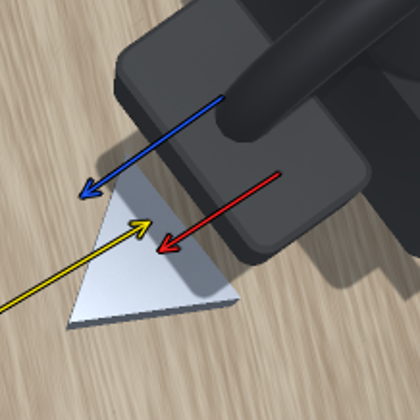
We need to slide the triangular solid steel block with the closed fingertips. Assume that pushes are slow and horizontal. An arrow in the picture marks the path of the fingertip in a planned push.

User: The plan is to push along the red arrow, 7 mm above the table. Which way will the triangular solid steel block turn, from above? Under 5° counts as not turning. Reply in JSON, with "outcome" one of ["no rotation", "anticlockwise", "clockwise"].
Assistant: {"outcome": "no rotation"}
